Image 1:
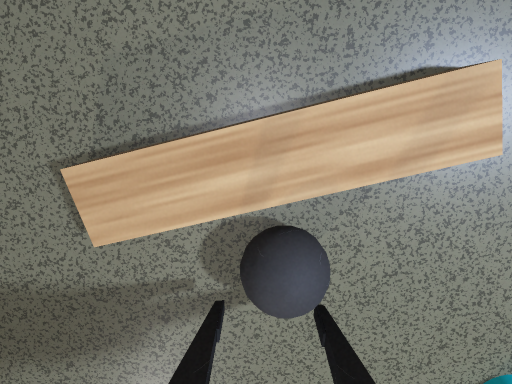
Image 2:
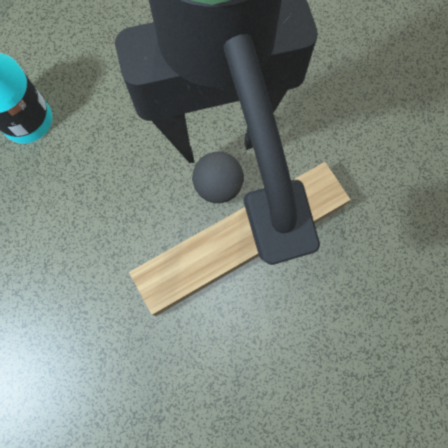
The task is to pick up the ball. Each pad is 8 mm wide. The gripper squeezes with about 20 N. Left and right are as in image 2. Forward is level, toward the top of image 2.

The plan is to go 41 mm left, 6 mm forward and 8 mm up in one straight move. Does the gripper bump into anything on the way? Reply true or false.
false
